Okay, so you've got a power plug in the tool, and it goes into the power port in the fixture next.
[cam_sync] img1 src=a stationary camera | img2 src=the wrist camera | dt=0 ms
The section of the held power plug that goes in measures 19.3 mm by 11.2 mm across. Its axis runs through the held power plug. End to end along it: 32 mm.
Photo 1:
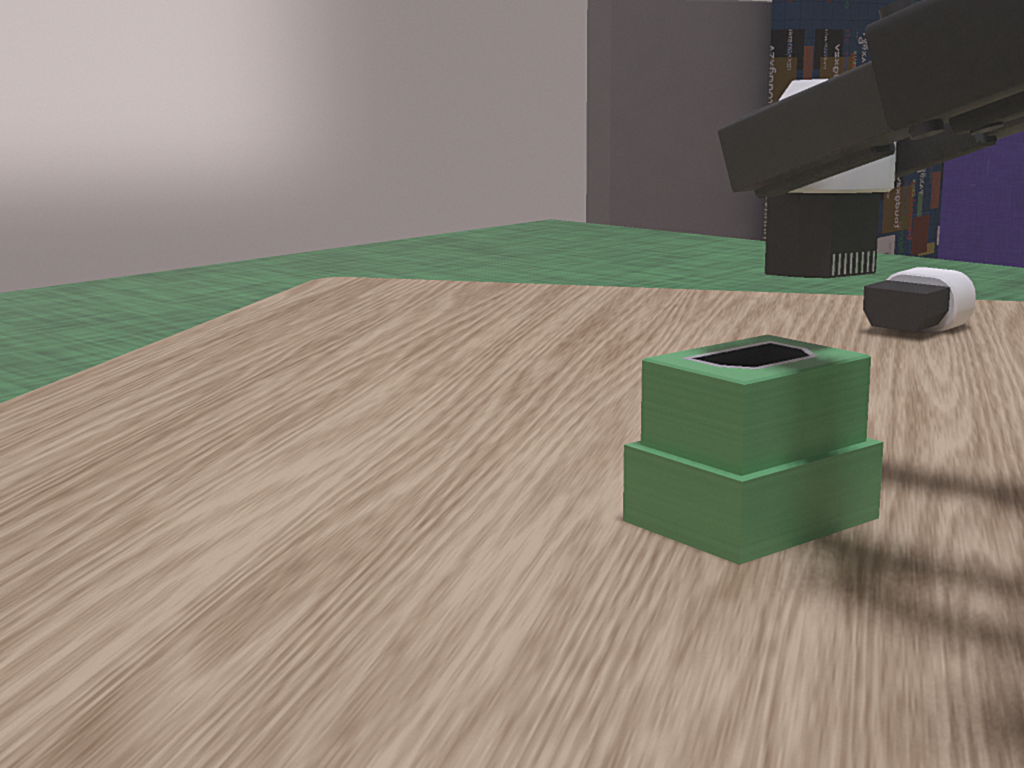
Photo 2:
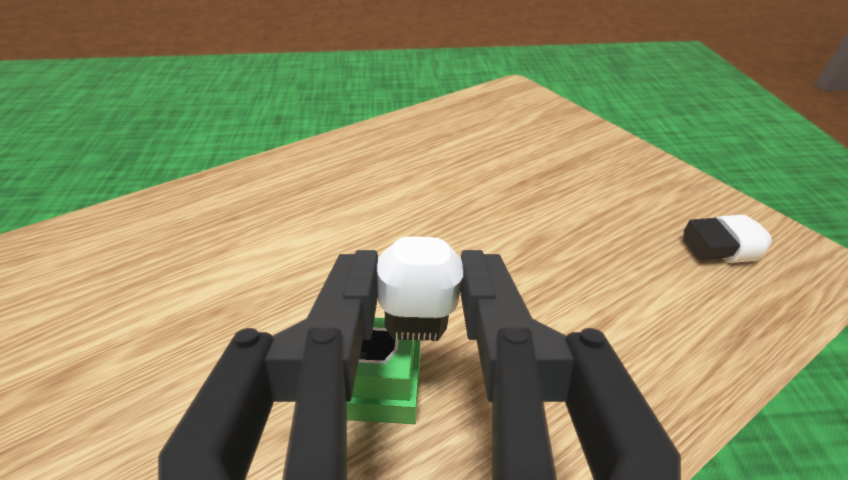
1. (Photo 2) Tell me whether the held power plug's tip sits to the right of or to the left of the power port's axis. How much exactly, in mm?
Right, 16.6 mm
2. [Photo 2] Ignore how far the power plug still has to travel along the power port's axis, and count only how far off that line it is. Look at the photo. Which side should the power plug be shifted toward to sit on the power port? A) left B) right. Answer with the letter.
A
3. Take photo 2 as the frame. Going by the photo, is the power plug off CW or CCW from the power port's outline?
It's off 4° CCW.
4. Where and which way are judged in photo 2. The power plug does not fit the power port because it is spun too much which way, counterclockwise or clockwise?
counterclockwise
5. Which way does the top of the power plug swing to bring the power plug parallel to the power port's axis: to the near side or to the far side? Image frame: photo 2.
Near side
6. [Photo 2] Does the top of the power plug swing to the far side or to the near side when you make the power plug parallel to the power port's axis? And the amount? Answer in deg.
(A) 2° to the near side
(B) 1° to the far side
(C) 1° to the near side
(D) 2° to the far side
A
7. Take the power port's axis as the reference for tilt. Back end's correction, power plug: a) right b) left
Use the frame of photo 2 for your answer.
b
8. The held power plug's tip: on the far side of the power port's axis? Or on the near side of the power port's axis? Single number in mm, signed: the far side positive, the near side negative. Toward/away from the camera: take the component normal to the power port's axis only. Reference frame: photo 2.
-2.9
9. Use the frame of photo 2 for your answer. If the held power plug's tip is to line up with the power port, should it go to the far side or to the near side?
Far side
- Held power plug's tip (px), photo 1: (825, 273)
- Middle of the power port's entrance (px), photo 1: (756, 356)
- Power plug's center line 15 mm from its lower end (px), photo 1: (829, 186)
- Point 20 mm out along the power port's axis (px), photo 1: (761, 236)
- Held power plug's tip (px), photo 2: (415, 325)
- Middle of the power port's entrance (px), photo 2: (365, 344)
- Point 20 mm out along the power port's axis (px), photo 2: (359, 307)
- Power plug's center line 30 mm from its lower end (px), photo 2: (421, 256)
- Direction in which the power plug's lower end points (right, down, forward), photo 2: [-0.05, 0.74, 0.67]
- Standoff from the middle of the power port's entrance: 12.1 mm
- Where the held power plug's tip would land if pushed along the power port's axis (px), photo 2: (416, 346)
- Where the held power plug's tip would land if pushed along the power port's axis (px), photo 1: (822, 342)
